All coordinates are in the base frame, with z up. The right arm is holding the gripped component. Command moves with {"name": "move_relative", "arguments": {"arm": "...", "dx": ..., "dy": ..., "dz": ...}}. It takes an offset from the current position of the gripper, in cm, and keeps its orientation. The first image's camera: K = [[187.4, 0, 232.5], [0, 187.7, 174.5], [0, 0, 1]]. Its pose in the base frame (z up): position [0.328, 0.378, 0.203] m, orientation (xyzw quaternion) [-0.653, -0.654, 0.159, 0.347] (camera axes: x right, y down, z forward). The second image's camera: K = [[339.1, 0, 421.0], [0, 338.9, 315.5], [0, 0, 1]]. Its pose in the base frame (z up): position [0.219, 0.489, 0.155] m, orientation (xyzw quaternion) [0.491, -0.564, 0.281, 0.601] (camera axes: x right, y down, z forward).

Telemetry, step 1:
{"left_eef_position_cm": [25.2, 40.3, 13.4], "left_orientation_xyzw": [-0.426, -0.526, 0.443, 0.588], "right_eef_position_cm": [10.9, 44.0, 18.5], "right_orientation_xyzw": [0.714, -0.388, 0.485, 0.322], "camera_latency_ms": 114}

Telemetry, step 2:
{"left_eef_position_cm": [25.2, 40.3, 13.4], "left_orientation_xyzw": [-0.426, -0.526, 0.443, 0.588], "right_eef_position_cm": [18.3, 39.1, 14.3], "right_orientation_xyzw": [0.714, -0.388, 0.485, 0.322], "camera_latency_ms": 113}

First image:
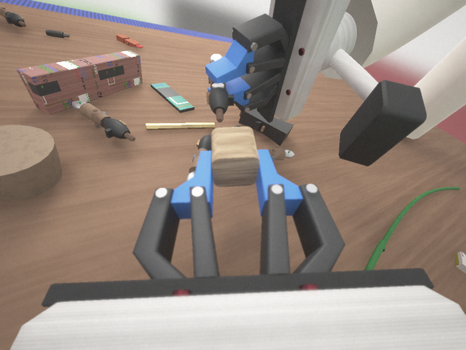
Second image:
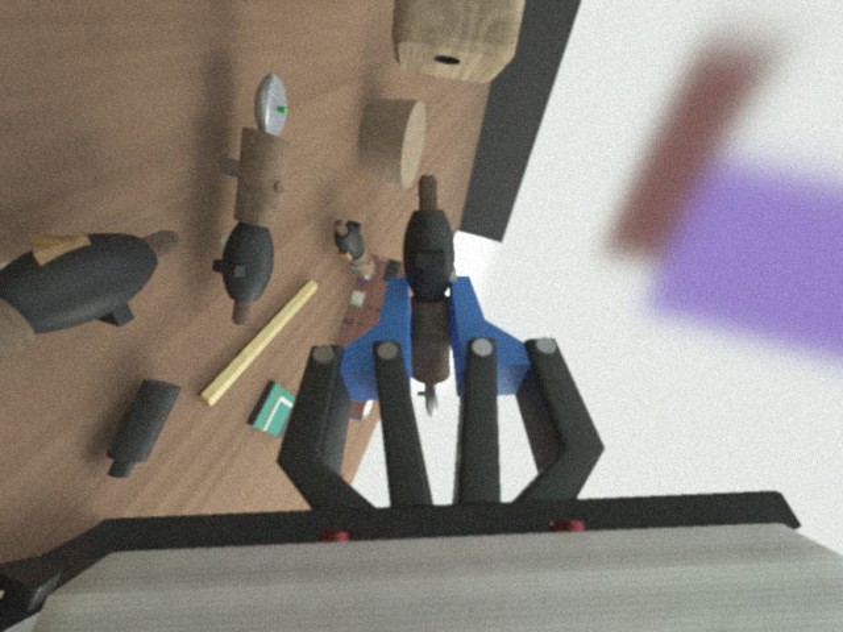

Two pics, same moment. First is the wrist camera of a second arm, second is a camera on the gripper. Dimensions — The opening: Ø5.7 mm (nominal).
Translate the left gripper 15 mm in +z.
{"name": "move_relative", "arguments": {"arm": "left", "dx": 0.0, "dy": 0.0, "dz": 1.5}}
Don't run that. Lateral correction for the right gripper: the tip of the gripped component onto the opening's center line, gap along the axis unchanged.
{"name": "move_relative", "arguments": {"arm": "right", "dx": 0.0, "dy": 0.9, "dz": 0.3}}
